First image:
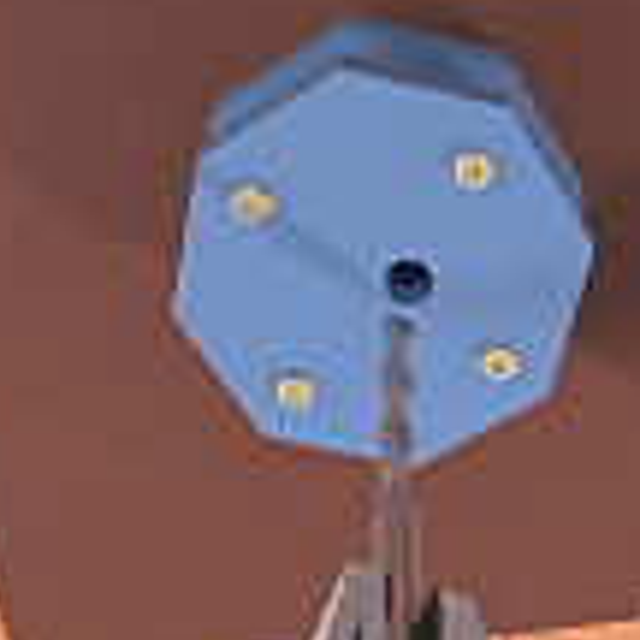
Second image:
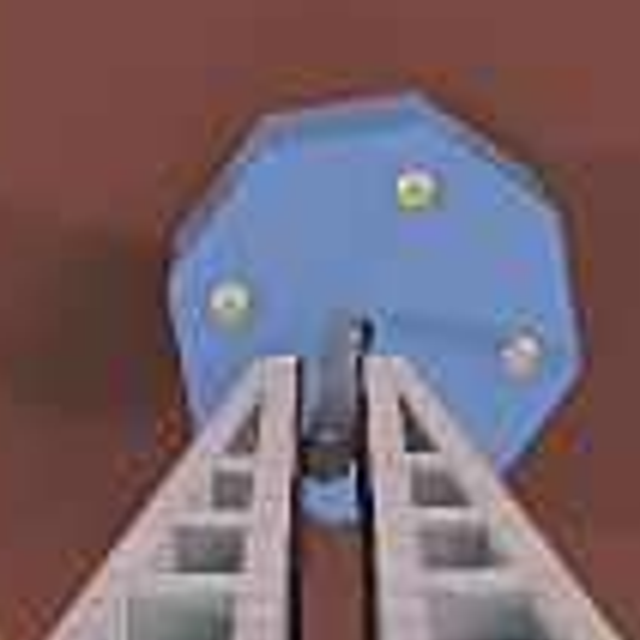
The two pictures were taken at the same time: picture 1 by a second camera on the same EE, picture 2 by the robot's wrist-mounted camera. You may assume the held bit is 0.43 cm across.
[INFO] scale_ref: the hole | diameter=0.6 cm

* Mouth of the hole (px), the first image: (408, 282)
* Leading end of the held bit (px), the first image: (399, 322)
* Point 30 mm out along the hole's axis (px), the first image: (404, 401)
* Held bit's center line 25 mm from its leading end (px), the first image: (397, 450)
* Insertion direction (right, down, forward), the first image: [0.02, -0.60, 0.80]
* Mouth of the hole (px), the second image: (350, 338)
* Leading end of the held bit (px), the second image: (346, 315)
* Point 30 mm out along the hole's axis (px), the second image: (361, 434)
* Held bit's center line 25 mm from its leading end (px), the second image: (341, 361)
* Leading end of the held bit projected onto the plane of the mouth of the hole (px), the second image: (346, 307)
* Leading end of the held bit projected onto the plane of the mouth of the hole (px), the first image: (400, 312)
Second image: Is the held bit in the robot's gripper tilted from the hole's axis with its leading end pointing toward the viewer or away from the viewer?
Away
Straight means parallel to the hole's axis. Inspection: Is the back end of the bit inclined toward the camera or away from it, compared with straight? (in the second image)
The back end is inclined 8° toward the camera.
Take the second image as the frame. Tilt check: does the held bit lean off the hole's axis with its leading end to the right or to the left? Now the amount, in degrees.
3° right
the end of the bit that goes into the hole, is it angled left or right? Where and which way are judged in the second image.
right
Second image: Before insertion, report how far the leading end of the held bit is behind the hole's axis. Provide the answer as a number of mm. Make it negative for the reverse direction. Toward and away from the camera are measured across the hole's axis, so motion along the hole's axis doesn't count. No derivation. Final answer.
-3.9
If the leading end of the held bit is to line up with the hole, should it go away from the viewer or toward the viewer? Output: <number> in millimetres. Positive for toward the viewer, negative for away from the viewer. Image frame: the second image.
-3.9
